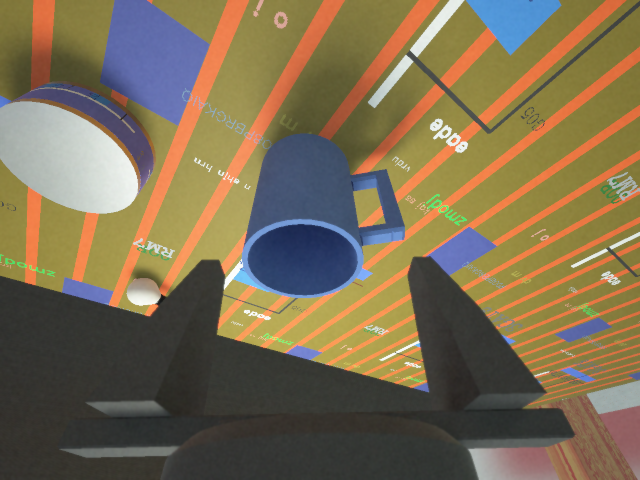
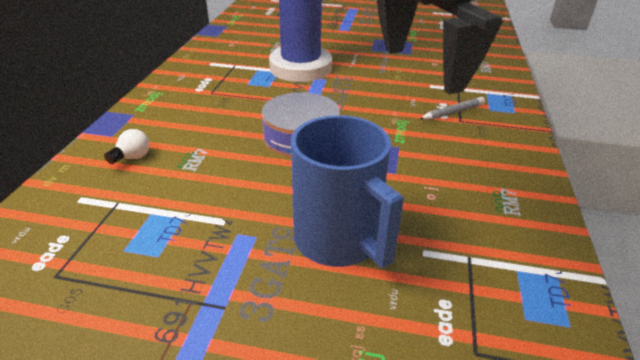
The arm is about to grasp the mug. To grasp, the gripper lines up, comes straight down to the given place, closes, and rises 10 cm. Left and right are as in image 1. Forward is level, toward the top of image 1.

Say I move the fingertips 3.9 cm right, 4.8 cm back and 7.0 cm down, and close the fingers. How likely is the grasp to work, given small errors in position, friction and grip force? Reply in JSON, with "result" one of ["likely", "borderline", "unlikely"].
{"result": "likely"}
